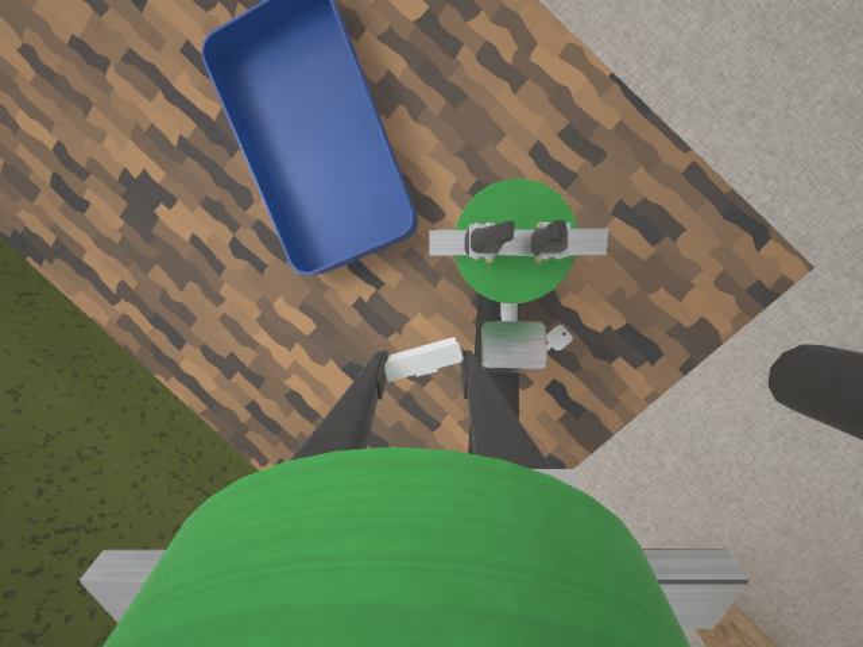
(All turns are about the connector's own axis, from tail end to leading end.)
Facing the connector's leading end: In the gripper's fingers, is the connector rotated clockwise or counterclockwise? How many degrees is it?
15° clockwise
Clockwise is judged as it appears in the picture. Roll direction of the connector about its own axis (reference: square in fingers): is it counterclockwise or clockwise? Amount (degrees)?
15° counterclockwise
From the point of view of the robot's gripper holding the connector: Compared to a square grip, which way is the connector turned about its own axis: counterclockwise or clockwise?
Counterclockwise
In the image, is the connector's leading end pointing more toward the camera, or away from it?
Away
